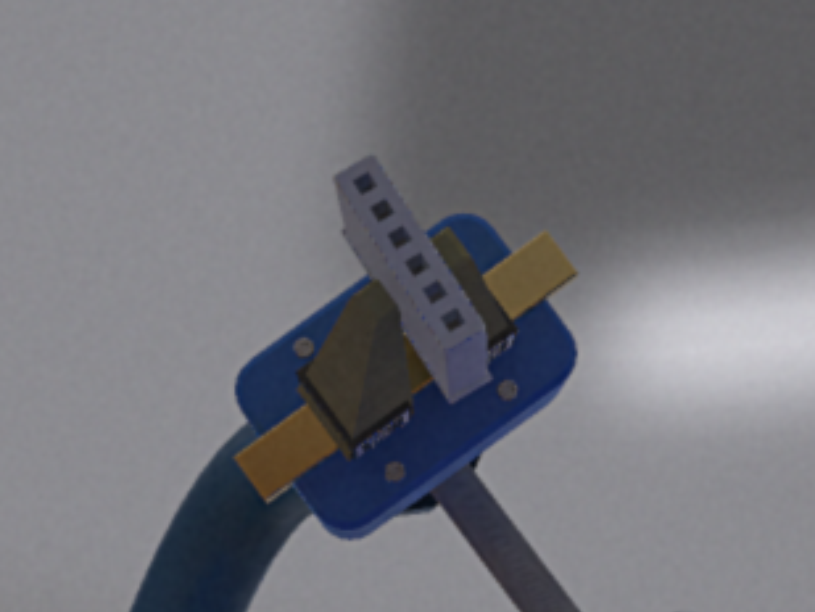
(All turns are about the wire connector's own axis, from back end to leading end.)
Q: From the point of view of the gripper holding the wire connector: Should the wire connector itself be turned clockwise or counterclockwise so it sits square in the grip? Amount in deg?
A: 5 deg clockwise
